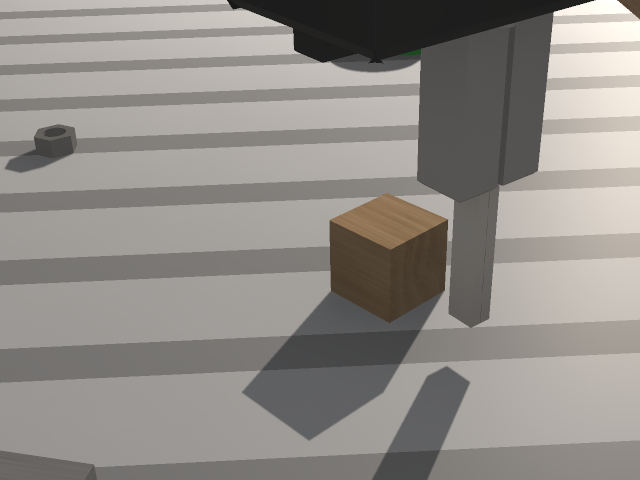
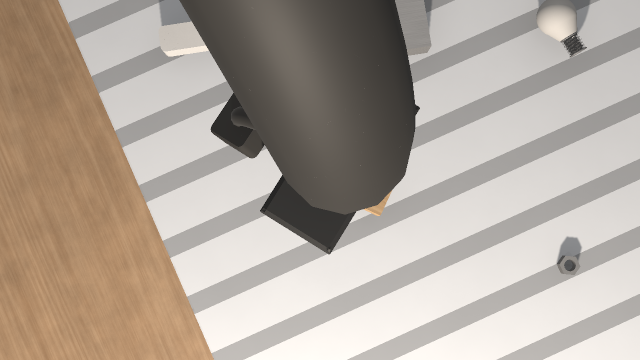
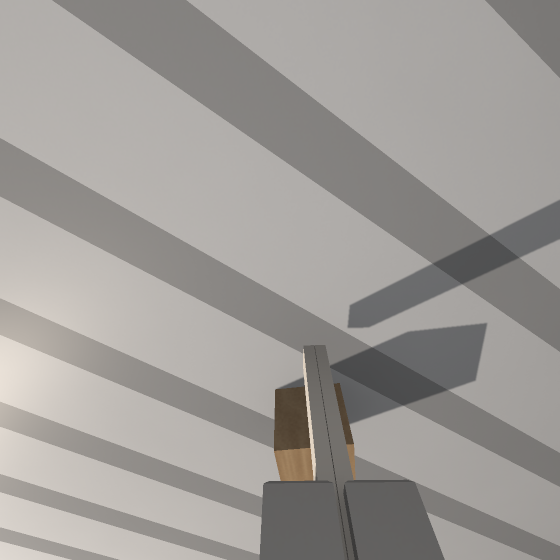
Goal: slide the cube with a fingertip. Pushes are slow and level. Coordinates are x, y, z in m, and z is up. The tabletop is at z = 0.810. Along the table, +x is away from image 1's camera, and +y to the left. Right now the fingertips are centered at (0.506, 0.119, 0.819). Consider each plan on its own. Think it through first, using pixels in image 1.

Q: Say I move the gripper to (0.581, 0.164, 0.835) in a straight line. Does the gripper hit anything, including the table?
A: Path of the gripper's tip: (468, 316) to (317, 164)
Height above the table: 0.009 m to 0.025 m
After 0.019 m, a finger hits the cube at (413, 237).
Answer: Yes.

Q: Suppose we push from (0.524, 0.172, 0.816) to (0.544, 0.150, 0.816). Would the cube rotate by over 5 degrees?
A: Center of mass: (388, 255)
Path: (292, 296) to (359, 261)
Looking along the push, its line passes 0.013 m left of the center of mass.
Pushing on the left turns it clockwise.
Answer: Yes

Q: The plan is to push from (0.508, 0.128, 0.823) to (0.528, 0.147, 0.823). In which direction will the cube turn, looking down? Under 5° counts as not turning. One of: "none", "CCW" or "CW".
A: Center of mass: (388, 255)
Path: (438, 303) to (372, 270)
Looking along the push, its line passes 0.009 m left of the center of mass.
Pushing on the left turns it clockwise.
Answer: CW

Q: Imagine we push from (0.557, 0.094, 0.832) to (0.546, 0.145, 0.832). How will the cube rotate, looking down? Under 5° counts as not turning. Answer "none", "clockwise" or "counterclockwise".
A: Center of mass: (388, 255)
Path: (524, 197) to (376, 216)
Looking along the push, its line passes 0.011 m right of the center of mass.
Pushing on the right turns it counterclockwise.
Answer: counterclockwise

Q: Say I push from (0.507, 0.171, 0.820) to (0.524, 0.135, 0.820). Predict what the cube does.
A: Center of mass: (388, 255)
Path: (295, 316) to (410, 284)
Looking along the push, its line passes 0.013 m right of the center of mass.
Pushing on the right turns it counterclockwise.
Answer: It slides, and turns counterclockwise by about 35° (seen from above).

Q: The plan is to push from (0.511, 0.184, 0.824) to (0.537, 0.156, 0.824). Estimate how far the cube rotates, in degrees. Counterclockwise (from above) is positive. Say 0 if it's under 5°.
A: Center of mass: (388, 255)
Path: (253, 299) to (344, 253)
Looking along the push, its line passes 0.011 m left of the center of mass.
Pushing on the left turns it clockwise.
Answer: -14

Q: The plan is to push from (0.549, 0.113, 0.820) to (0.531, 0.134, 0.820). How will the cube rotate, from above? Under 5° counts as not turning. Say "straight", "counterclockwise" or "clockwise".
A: Center of mass: (388, 255)
Path: (470, 243) to (412, 271)
Looking along the push, its line passes 0.008 m left of the center of mass.
Pushing on the left turns it clockwise.
Answer: clockwise

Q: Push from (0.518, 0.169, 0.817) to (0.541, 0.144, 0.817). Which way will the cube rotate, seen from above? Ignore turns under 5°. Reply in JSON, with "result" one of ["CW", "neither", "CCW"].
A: Center of mass: (388, 255)
Path: (304, 303) to (378, 263)
Looking along the push, its line passes 0.006 m left of the center of mass.
Pushing on the left turns it clockwise.
Answer: {"result": "CW"}
